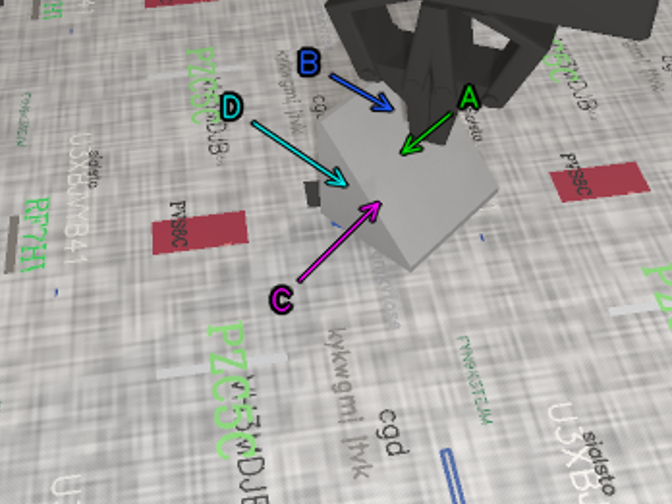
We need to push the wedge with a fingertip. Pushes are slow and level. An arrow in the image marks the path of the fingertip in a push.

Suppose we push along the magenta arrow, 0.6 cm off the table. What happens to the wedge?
It slides along with almost no turn.
